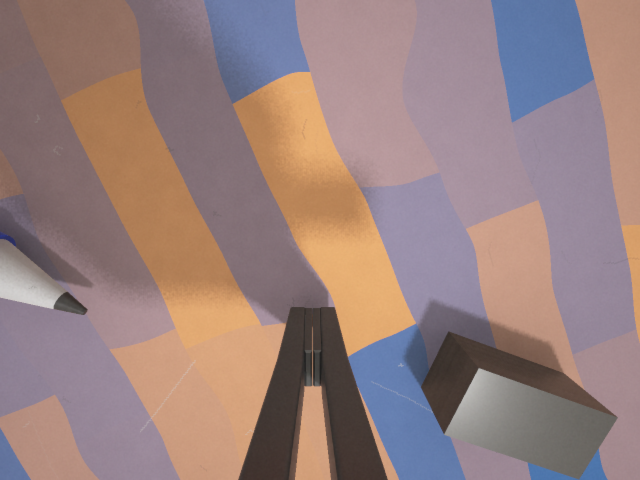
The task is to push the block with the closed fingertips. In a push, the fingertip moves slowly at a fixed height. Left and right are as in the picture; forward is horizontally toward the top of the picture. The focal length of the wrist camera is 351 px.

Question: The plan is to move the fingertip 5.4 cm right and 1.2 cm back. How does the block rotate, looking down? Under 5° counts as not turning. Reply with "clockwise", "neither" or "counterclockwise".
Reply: clockwise

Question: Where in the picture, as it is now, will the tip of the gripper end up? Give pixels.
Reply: [481, 357]

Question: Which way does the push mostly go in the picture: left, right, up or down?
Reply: right

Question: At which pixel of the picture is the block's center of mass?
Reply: [509, 400]

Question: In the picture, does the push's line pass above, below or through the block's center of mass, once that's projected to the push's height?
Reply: Above it

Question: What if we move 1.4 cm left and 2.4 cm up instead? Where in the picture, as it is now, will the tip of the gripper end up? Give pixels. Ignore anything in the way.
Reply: [256, 366]
